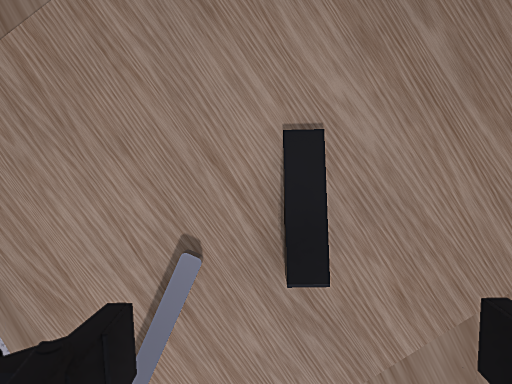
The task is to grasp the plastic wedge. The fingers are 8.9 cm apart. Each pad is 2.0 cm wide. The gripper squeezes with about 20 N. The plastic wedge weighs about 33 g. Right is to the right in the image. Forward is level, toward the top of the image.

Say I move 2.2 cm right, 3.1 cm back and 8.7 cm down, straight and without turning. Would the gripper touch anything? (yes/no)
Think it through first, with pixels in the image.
Path of the gripper's tip: (305, 336) to (331, 310)
Height above the table: 16.2 cm to 7.4 cm
Nothing is in the way.
Answer: no

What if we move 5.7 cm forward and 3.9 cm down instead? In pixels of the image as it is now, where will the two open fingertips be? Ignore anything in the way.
(164, 125) and (427, 119)

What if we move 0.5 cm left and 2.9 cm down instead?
(147, 295) and (415, 291)

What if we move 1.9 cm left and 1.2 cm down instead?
(82, 318) and (389, 314)

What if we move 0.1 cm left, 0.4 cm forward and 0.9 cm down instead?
(139, 309) and (458, 305)

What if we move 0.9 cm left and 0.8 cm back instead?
(101, 365) and (440, 362)

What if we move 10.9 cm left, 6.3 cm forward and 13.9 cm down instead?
(21, 121) and (172, 118)
